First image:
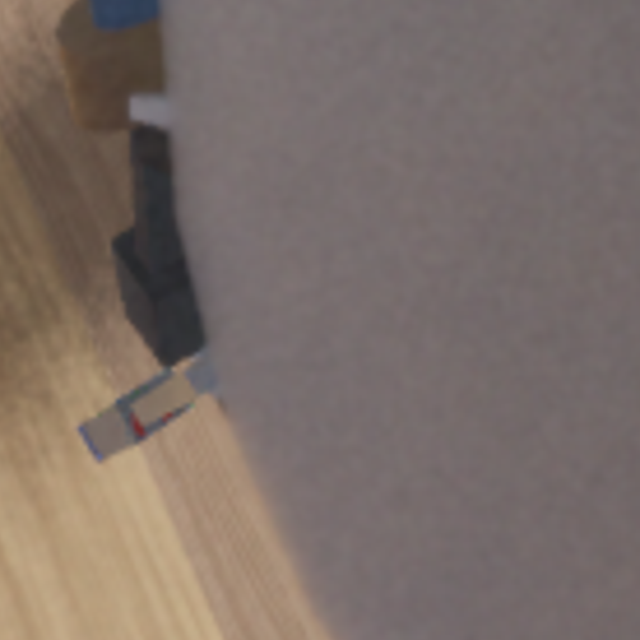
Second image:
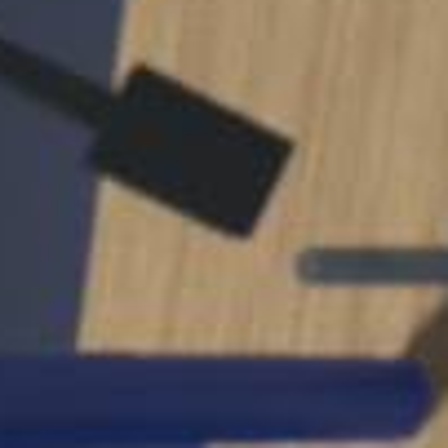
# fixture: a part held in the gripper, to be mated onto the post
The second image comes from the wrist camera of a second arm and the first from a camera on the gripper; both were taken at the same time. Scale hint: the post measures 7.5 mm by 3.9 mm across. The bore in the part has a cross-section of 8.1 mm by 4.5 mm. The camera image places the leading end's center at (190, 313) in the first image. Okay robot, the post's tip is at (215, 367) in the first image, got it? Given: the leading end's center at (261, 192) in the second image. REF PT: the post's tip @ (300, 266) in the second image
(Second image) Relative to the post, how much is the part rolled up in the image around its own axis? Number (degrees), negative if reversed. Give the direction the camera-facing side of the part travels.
-2.3
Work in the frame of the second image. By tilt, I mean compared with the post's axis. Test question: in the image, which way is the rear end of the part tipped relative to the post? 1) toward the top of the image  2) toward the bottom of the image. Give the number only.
1
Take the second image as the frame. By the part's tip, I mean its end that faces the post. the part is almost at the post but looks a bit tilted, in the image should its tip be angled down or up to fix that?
its tip should be angled up.
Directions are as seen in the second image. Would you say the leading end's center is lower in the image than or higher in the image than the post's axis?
Higher
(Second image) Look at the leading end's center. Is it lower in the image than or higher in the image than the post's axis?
Higher
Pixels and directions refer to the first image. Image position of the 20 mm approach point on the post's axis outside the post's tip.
(246, 349)
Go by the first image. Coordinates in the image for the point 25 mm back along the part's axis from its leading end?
(176, 203)
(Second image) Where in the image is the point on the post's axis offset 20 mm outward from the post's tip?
(95, 266)
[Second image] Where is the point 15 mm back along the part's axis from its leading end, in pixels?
(122, 123)
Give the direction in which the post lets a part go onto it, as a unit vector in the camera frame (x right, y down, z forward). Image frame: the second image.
[0.94, 0.00, 0.33]
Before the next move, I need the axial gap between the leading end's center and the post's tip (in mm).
4
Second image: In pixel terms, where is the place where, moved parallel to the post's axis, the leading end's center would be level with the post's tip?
(300, 192)
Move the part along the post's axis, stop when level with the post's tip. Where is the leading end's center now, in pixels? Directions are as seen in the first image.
(185, 317)
